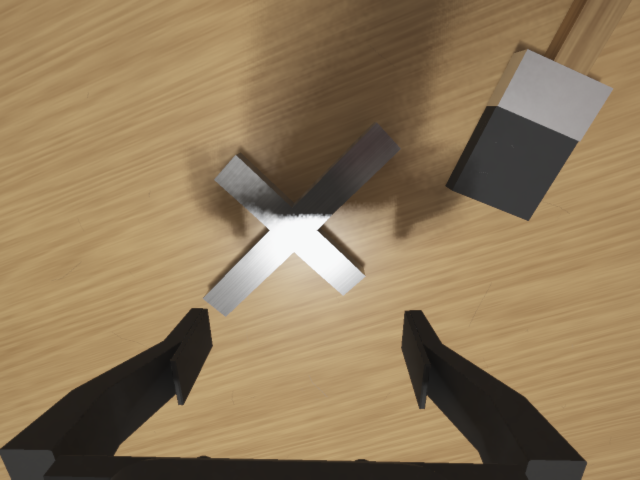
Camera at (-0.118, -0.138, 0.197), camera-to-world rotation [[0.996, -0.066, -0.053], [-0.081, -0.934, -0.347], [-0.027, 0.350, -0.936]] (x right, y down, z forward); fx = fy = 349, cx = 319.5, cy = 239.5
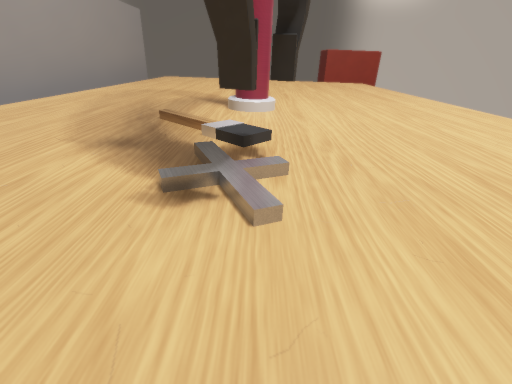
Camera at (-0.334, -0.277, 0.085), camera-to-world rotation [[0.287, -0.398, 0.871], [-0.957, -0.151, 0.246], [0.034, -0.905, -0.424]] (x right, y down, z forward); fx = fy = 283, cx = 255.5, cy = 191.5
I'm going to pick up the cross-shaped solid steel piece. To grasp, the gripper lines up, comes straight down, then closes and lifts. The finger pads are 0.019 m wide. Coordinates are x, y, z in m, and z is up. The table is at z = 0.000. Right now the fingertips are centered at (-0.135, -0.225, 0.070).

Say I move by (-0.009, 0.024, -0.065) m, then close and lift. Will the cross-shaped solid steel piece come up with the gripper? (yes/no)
yes

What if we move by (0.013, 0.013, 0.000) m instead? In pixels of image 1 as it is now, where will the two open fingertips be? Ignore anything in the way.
(236, 298) and (435, 300)

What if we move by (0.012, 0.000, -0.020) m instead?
(248, 301) and (420, 303)

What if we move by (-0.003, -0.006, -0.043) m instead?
(232, 290) and (382, 291)

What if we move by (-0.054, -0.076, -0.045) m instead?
(173, 392) and (302, 394)
